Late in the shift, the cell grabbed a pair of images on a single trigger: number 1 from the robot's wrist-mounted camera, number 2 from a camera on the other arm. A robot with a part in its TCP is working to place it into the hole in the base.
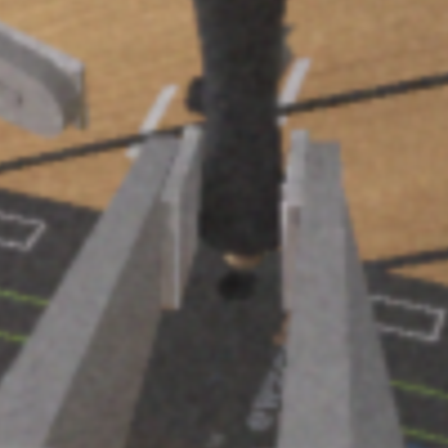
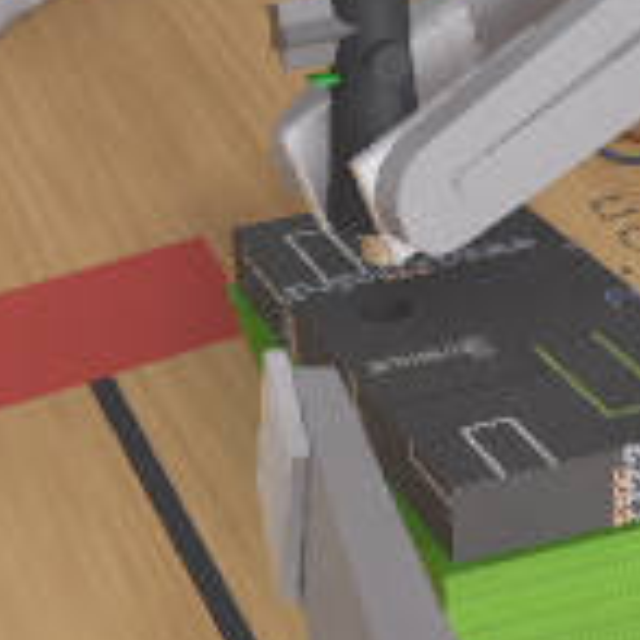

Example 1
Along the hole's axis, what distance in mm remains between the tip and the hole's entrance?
6.6 mm
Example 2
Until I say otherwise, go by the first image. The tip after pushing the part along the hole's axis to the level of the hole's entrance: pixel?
(246, 290)
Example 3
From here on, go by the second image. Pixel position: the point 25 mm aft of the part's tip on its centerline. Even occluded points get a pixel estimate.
(369, 52)
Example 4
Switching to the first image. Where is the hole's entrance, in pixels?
(239, 285)
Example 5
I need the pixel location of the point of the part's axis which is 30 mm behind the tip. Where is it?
(241, 73)
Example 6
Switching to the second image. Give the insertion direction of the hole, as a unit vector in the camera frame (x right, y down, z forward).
[0.10, 0.90, 0.43]
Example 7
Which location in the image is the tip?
(384, 255)
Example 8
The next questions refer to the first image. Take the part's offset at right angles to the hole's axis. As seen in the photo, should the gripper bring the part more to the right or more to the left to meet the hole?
It should bring it more to the left.
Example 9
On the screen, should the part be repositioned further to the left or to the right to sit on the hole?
It should be repositioned further to the left.
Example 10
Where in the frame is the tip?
(245, 254)
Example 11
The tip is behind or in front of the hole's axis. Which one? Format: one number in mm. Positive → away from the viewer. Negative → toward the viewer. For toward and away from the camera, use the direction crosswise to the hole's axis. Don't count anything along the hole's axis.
-1.0
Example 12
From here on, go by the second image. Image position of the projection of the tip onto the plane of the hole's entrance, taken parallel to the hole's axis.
(388, 306)
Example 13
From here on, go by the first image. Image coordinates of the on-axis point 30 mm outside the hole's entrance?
(234, 112)
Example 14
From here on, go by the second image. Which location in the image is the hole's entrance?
(387, 310)
